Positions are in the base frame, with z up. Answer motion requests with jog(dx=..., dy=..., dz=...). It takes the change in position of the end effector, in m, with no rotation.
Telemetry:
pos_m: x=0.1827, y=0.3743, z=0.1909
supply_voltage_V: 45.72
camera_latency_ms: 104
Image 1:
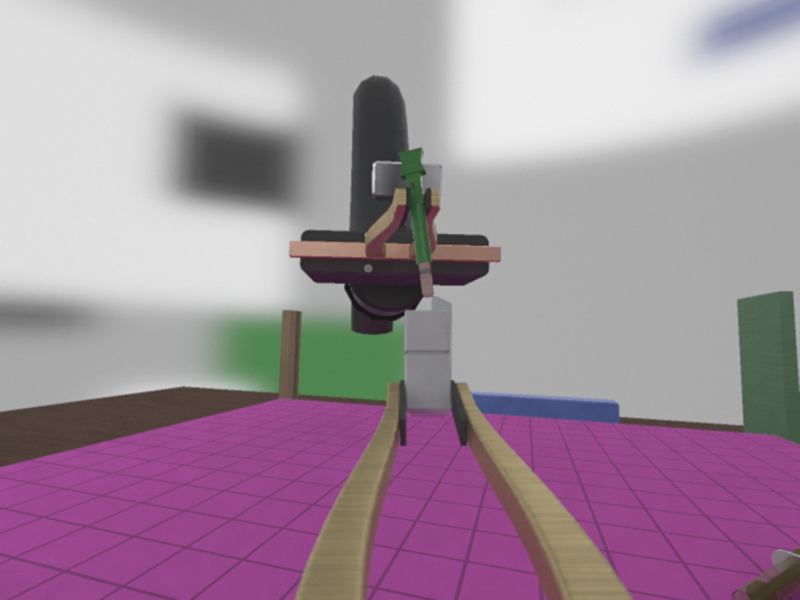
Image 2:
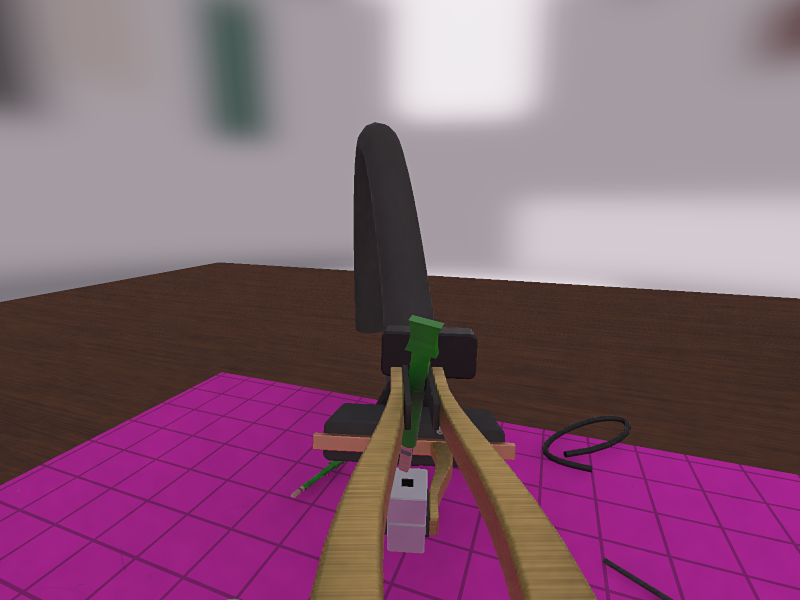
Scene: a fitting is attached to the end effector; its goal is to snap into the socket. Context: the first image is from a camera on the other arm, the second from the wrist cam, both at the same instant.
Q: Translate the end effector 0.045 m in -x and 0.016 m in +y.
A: jog(dx=-0.0450, dy=0.0160, dz=0.0000)
